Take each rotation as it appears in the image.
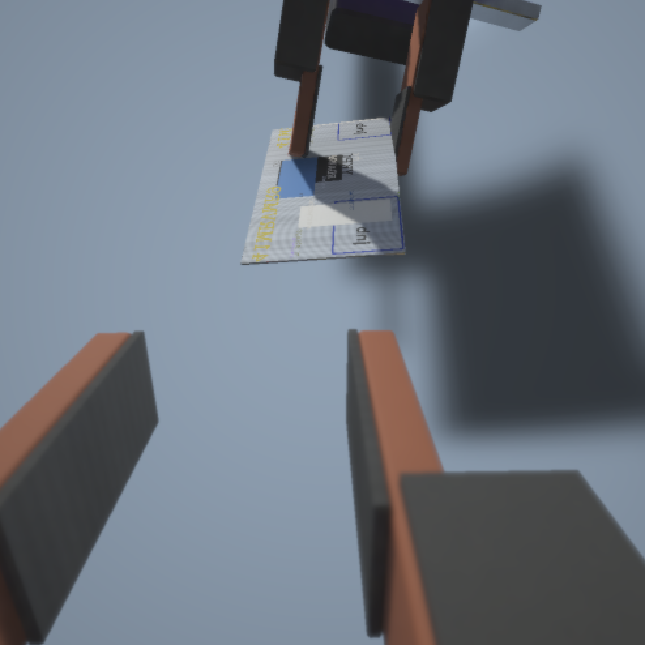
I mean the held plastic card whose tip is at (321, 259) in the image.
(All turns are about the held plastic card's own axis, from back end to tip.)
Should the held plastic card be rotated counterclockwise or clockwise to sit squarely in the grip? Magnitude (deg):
clockwise, 20.6°
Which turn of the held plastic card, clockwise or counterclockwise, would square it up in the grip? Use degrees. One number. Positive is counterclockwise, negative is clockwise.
-20.6
